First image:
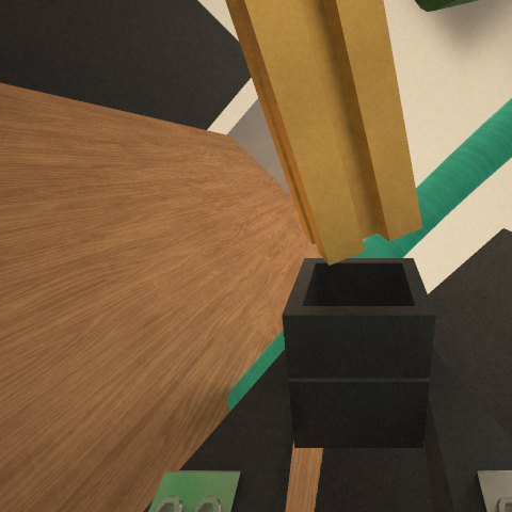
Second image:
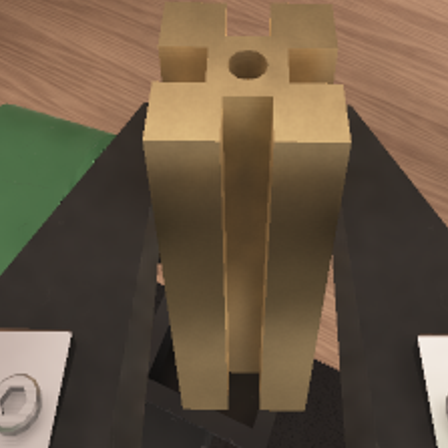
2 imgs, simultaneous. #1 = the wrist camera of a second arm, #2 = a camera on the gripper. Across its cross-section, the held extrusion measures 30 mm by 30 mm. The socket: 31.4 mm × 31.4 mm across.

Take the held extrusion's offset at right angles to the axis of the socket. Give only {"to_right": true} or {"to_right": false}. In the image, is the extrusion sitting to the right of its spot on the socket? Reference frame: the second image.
{"to_right": true}

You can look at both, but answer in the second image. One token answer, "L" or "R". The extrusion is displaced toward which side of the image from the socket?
R

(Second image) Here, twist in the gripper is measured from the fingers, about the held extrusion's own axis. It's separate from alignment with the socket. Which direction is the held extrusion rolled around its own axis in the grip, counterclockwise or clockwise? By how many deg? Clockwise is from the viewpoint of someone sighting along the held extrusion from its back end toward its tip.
0°

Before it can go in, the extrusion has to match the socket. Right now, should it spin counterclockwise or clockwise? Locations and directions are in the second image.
clockwise

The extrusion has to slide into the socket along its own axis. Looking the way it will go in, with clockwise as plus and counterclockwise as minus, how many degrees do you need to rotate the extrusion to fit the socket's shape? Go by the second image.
+21°

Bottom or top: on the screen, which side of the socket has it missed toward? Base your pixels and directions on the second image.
bottom

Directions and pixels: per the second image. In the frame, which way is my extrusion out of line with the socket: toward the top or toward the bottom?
bottom

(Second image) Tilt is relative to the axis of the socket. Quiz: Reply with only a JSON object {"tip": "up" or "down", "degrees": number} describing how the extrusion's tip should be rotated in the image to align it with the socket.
{"tip": "up", "degrees": 15}

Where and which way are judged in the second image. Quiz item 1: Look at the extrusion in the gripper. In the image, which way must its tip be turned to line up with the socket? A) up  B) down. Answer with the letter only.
A
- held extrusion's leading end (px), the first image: (358, 231)
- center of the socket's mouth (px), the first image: (358, 281)
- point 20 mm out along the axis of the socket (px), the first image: (358, 221)
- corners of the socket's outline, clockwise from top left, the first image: (315, 262), (402, 262), (415, 306), (302, 306)
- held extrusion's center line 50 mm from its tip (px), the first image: (313, 58)
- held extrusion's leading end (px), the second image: (244, 344)
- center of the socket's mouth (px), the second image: (221, 341)
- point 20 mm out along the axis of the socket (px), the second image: (219, 330)
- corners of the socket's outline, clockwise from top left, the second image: (194, 264), (291, 307), (252, 428), (146, 377)
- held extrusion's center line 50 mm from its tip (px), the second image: (245, 246)
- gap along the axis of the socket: 14.5 mm
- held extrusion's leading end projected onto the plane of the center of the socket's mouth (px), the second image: (244, 351)
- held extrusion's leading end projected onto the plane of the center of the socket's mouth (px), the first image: (358, 272)
